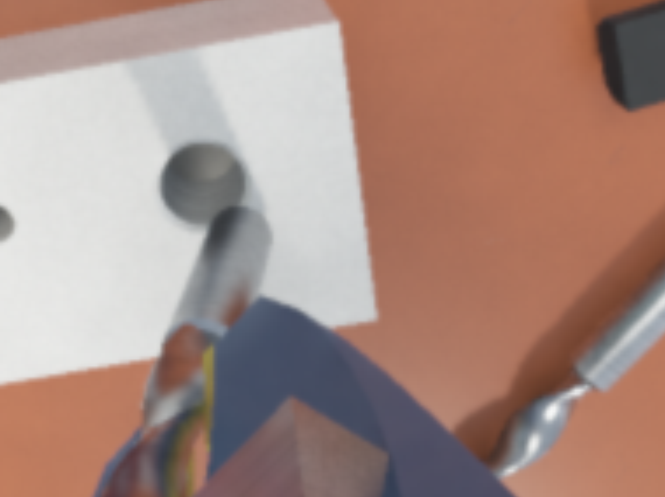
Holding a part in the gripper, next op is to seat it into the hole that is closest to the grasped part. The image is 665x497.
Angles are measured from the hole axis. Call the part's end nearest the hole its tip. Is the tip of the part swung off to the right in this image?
Yes.

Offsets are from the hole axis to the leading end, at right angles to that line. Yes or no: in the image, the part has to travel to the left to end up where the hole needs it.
Yes

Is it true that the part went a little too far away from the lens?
Yes

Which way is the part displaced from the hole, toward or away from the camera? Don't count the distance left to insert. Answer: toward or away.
away

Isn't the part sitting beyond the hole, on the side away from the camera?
Yes
